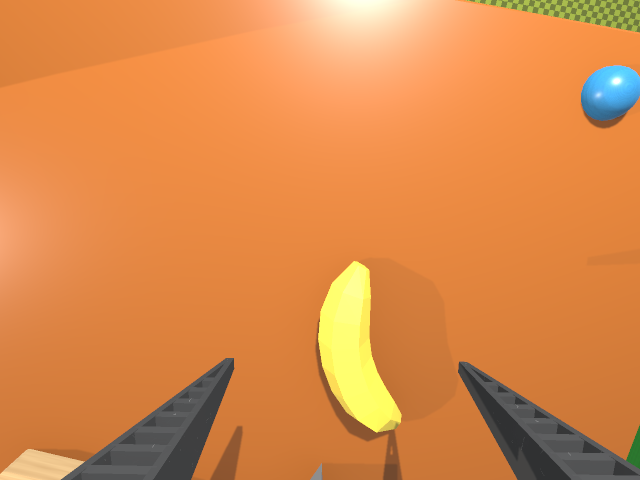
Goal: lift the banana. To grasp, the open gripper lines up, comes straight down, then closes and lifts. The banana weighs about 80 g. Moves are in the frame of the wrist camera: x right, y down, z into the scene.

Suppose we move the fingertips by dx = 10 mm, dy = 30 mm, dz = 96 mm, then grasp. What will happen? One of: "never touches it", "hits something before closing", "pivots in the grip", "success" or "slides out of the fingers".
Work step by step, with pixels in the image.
Open fingertips: (280, 356) and (417, 358)
Their height above the table: 11 mm
Way in: clear.
The fingers overlap it by 20 mm from their tips.
Width at the pads: 37 mm
Once gripped, the pads press on it about 15° from head-on.
Weight: about 80 g
Center of mass: (354, 358), 5 mm horizontally from the middle of where it's gripped
The pads can hold that.
Answer: success
